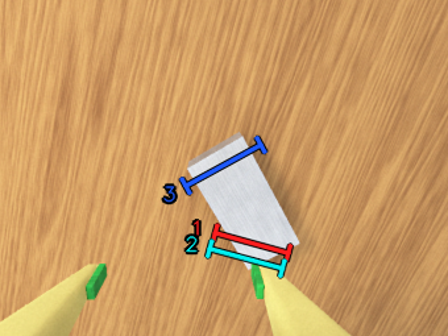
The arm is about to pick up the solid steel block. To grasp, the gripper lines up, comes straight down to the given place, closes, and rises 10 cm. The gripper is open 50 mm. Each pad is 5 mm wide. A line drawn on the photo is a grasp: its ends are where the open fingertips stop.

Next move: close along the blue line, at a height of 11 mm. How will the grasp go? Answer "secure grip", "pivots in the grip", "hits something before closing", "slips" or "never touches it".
secure grip
